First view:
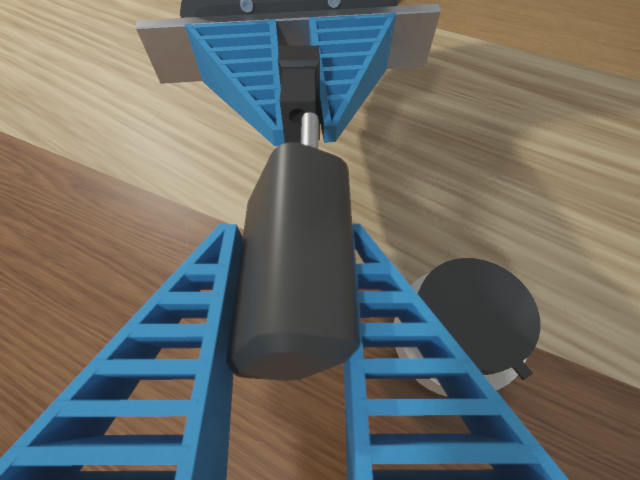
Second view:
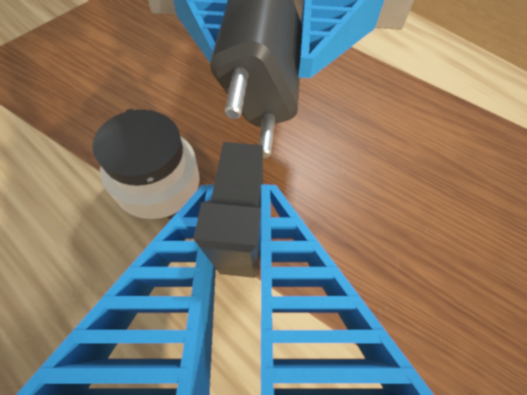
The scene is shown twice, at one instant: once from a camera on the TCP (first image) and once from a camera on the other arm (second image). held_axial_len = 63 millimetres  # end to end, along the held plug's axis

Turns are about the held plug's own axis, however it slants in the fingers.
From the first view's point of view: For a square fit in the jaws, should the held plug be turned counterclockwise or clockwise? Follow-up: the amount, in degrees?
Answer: Counterclockwise, 26°

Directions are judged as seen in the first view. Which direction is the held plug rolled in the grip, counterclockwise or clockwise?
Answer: Clockwise

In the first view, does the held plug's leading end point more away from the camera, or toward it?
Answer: Away

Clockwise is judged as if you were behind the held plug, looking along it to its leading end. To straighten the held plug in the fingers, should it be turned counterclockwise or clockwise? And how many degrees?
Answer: Counterclockwise, 26°
